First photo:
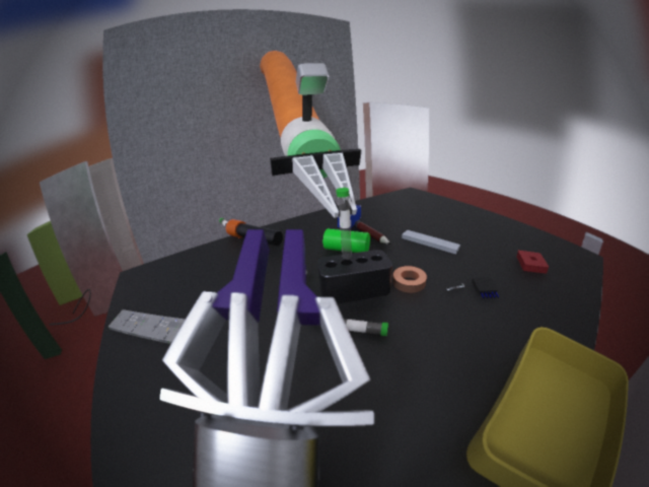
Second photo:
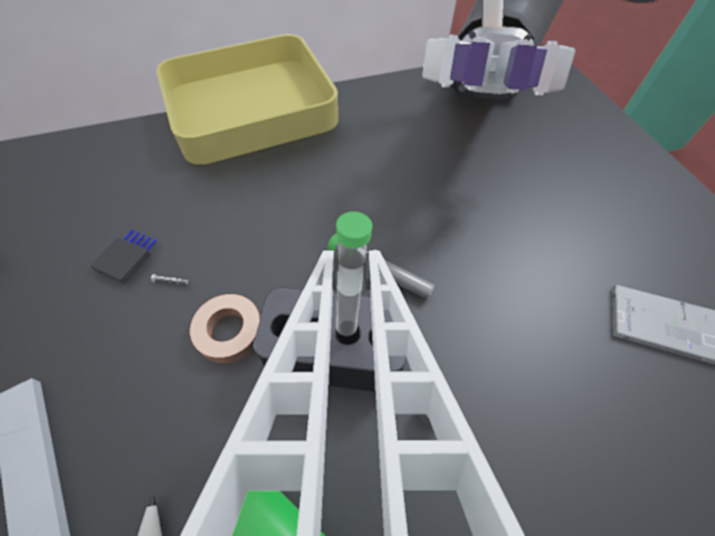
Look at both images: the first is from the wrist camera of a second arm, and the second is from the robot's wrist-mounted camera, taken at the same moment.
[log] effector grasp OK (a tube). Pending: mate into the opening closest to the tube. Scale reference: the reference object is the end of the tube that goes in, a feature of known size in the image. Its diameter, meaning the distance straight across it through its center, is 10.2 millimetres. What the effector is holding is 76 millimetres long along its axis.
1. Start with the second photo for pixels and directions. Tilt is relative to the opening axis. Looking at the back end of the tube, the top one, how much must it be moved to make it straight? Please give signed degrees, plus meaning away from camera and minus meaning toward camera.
-4°

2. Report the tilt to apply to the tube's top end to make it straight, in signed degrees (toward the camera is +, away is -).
+4°

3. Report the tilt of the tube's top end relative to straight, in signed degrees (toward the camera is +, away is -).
-4°

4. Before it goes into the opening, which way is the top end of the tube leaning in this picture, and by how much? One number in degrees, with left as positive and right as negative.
-3°

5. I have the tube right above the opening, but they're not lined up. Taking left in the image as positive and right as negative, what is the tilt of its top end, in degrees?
-3°

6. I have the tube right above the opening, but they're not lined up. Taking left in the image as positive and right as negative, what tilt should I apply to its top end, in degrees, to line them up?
3°
